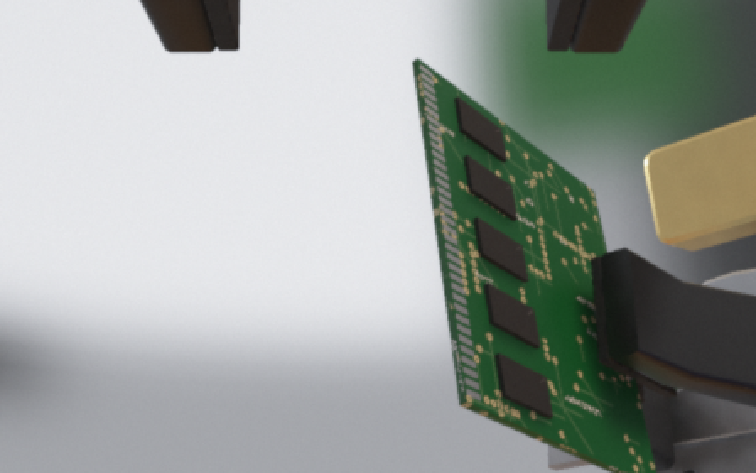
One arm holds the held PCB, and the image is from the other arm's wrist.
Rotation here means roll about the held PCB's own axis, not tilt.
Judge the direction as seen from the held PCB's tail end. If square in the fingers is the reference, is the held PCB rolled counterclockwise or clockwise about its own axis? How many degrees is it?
10° clockwise
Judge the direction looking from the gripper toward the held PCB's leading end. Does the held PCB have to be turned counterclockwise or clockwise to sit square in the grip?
Counterclockwise
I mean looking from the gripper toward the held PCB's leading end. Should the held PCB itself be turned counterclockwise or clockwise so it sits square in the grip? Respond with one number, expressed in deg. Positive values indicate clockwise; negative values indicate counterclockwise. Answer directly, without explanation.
-10
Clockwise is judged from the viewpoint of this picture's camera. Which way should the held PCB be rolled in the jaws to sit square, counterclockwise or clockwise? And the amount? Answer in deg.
10° clockwise
